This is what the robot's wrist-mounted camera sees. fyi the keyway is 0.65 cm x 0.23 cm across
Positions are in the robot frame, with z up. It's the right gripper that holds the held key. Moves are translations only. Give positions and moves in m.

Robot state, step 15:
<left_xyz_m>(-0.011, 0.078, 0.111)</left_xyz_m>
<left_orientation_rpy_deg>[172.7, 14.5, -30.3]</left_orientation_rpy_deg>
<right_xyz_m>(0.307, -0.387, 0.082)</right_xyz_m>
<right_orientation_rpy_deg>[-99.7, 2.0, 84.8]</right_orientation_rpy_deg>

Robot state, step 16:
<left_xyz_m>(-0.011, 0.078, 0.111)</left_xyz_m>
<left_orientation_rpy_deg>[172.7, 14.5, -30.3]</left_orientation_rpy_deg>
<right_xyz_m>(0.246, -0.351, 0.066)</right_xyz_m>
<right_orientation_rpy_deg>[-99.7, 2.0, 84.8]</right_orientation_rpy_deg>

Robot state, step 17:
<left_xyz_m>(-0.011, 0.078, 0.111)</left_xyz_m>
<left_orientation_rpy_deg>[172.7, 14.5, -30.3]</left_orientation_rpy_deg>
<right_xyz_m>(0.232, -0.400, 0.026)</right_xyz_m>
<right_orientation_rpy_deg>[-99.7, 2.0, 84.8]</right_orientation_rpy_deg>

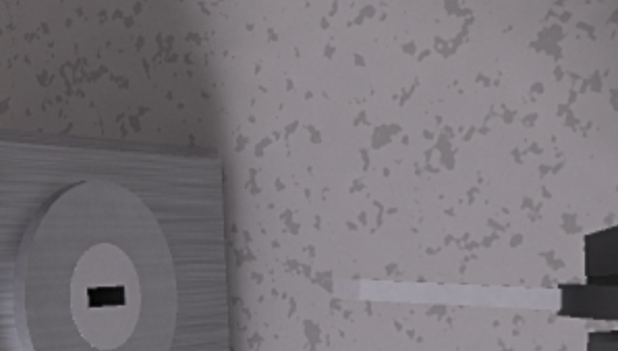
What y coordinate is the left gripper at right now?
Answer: 0.078 m

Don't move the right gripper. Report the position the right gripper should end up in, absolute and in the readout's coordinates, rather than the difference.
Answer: (0.232, -0.400, 0.026)
